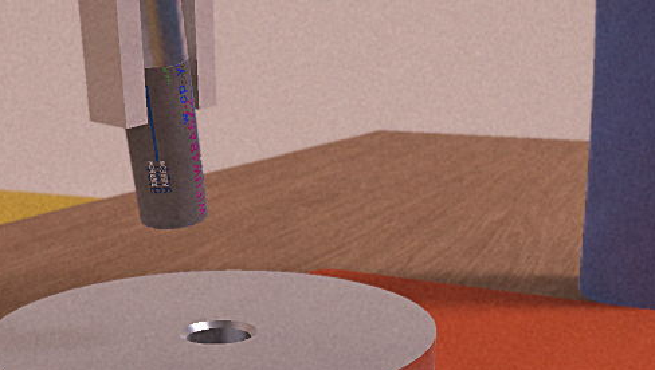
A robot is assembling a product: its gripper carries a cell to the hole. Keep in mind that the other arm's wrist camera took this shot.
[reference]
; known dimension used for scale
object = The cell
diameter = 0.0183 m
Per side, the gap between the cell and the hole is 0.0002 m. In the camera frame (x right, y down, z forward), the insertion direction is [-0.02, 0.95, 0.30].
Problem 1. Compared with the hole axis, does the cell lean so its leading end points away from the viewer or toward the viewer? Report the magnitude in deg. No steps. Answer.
away, 11°
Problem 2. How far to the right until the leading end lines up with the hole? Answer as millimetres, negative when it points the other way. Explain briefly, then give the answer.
Leading end at (174, 217), hole at (218, 331)
Gap along the axis ≈ 34.4 mm
Pushed straight in, it lands at (180, 336)
Its miss has a component of 37.9 px to the left
Scale that way ≈ 3.54 px/mm
Offset = 37.9 / 3.54 = 10.7 mm
Final answer: 10.7
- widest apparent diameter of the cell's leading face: 68 px
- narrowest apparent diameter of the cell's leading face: 25 px
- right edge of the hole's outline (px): (251, 330)
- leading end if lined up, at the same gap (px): (214, 214)
